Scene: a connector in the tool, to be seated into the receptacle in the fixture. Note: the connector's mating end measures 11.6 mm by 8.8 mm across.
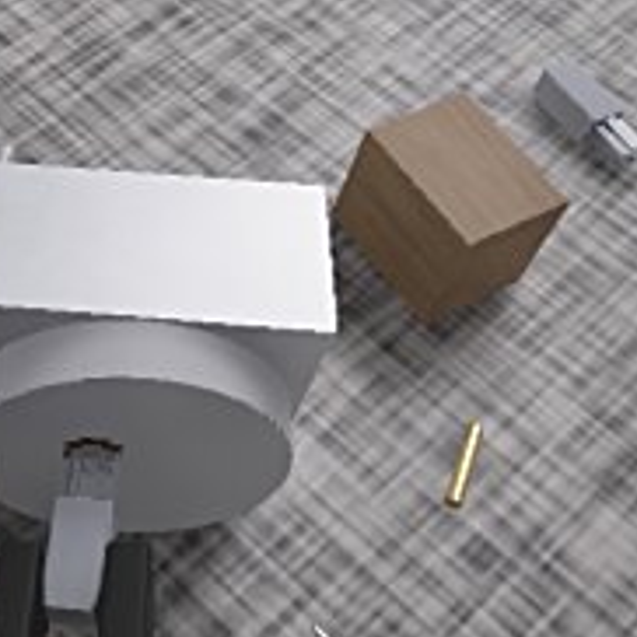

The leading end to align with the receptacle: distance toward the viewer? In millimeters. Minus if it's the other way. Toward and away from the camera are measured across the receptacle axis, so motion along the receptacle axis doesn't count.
-3.3

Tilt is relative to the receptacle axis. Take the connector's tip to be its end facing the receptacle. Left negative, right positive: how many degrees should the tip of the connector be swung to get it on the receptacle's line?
-6°

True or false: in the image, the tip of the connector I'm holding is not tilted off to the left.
True

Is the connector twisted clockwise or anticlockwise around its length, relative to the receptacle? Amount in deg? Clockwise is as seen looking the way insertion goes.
Hard to tell from this view: probably between 6 degrees clockwise and 30 degrees anticlockwise. I'd look again from closer, or from another side.

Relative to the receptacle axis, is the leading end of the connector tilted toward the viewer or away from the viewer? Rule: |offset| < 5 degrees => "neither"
neither

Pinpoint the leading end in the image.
(96, 454)

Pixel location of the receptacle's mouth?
(92, 451)

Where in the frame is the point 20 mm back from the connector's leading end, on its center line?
(84, 526)

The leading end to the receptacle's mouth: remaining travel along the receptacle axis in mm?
2.7 mm

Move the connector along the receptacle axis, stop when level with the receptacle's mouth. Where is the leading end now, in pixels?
(96, 445)
